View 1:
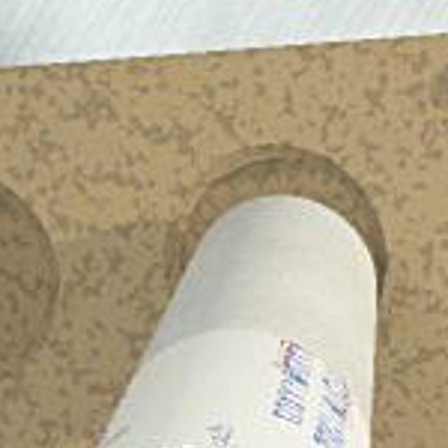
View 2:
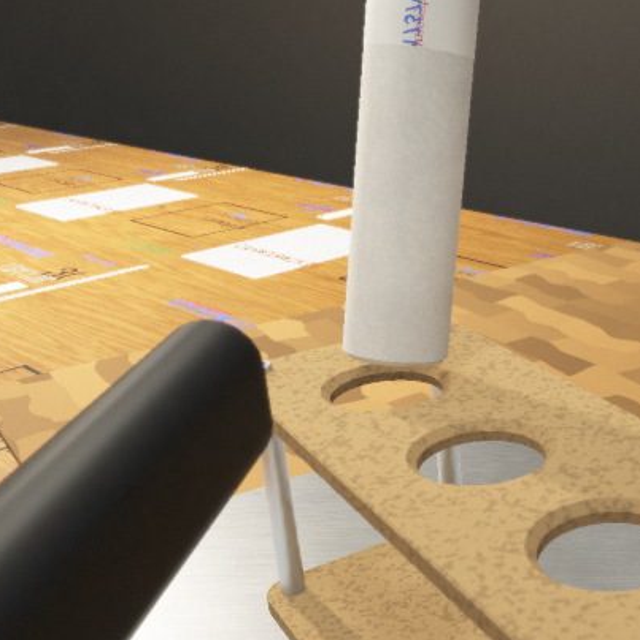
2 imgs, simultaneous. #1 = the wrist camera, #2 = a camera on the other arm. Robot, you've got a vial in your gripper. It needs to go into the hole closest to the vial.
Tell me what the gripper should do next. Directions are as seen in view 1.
Swing the vial's rear end 5.0° left and 12.2° up in the image, pivoting on its tip. Shift the vial 2 mm left and 3 mm up in the image. Then guide it straight in.
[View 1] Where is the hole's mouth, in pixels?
(274, 260)
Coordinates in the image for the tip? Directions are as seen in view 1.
(283, 288)
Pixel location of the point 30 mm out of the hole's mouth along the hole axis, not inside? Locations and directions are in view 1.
(221, 258)
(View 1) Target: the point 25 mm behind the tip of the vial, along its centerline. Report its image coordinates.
(267, 351)
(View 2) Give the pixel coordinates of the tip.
(395, 356)
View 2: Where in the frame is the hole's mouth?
(386, 384)
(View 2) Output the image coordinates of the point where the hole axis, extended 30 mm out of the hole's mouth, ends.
(369, 227)
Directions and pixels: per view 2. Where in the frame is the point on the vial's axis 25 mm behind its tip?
(405, 223)
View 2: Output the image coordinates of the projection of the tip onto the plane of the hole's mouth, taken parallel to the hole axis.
(397, 378)
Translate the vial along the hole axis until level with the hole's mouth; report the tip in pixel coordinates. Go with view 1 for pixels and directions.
(289, 287)
